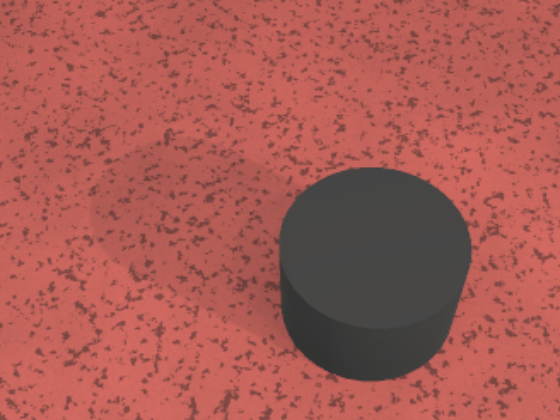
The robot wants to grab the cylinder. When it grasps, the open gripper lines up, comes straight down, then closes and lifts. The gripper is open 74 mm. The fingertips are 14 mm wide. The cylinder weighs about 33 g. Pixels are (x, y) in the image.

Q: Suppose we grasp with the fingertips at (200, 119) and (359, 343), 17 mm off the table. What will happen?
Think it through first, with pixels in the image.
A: Way in: a finger hits the cylinder at (391, 310).
Answer: A finger hits the cylinder on the way in.
